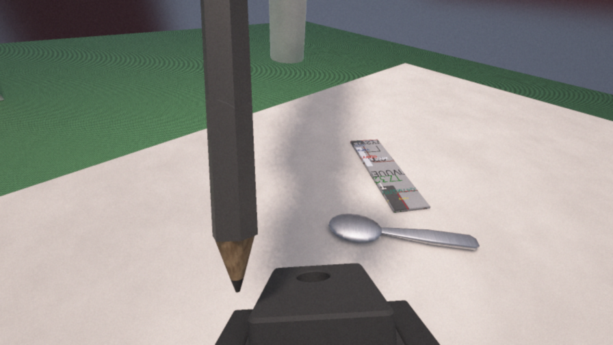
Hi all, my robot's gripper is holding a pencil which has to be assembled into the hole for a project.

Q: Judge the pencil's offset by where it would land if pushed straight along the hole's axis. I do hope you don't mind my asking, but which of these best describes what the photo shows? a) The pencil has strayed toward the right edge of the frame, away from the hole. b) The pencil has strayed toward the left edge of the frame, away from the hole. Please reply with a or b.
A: b
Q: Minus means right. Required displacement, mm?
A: -19 mm
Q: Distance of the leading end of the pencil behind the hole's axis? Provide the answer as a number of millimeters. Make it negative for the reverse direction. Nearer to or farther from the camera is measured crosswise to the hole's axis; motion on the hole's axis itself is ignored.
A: -22
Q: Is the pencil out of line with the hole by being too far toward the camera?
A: Yes
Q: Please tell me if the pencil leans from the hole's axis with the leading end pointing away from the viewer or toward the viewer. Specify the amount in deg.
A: away, 7.6°
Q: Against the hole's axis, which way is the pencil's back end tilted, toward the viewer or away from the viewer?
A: toward
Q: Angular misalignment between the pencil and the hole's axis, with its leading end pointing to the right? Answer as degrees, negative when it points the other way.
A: -0.7
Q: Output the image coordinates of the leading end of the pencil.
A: [237, 291]
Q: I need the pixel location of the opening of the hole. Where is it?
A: [313, 275]
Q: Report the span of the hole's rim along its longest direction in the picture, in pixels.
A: 33 px
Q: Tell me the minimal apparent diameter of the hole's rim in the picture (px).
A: 11 px
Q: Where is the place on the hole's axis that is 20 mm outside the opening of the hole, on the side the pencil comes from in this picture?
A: [309, 209]
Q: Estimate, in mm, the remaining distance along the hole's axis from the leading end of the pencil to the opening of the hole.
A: 5 mm
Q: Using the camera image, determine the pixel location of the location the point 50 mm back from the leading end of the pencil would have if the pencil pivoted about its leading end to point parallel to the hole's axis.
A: [229, 65]
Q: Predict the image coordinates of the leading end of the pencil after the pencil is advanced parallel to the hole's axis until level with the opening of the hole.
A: [238, 318]
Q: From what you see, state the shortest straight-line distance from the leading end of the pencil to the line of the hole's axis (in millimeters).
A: 29 mm
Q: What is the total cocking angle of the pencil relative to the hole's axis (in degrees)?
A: 7.7°
